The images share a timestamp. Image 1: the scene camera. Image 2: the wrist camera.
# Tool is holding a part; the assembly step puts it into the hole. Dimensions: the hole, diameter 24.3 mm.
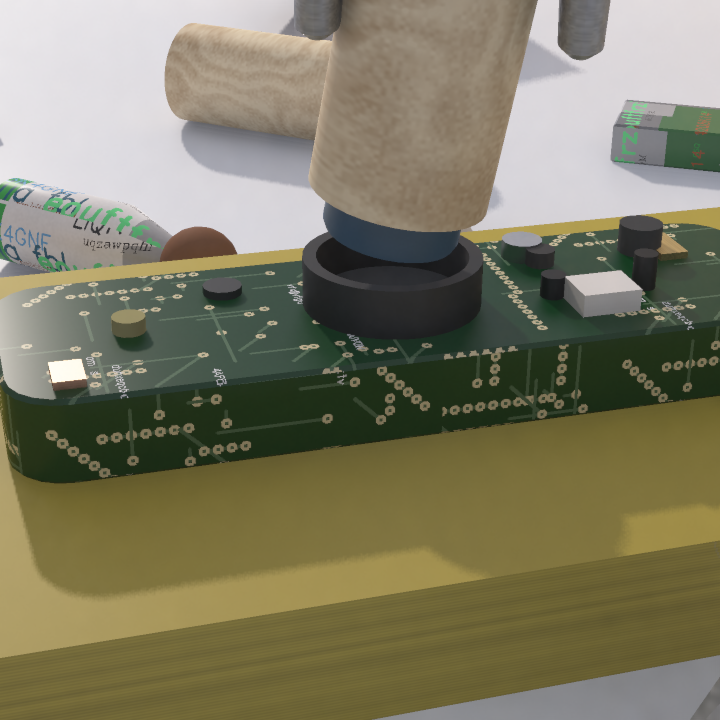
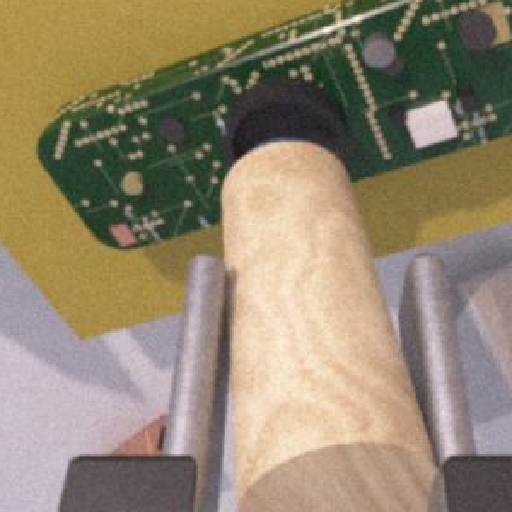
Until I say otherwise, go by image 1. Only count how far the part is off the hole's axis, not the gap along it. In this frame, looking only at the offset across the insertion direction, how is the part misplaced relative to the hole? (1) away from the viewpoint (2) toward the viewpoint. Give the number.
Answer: 2
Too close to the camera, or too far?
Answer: Too close.
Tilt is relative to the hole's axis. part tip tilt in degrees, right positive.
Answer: -10
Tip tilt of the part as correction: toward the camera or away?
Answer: As correction, the tip should be tilted 3° toward the camera.
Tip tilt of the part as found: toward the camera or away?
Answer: As found, the tip is tilted 3° away from the camera.
